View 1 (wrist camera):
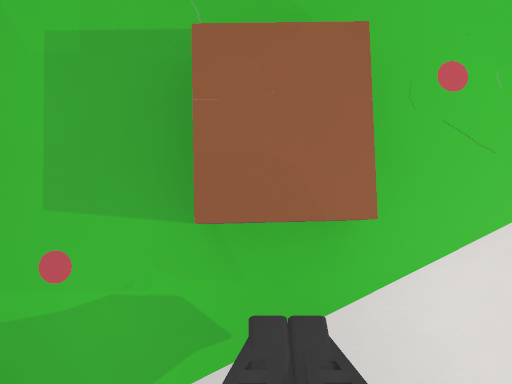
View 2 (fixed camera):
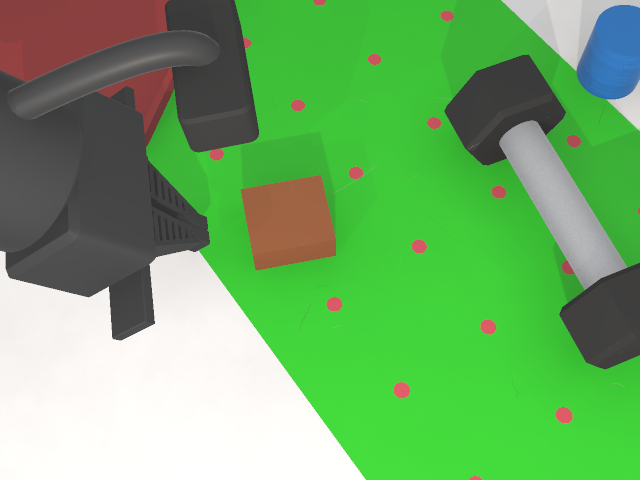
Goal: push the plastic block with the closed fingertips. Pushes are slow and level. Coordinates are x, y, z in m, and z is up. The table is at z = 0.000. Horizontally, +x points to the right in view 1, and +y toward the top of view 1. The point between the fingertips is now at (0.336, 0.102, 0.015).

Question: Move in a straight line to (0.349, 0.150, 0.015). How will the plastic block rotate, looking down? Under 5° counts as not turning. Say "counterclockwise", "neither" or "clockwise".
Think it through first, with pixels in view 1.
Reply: The push goes from (286, 333) to (338, 129).
In view 1, it goes mostly up.
The center of mass is at (280, 129).
The push's line passes right of the center of mass.
Pushing up, right of the center of mass, turns it counterclockwise.
Answer: counterclockwise
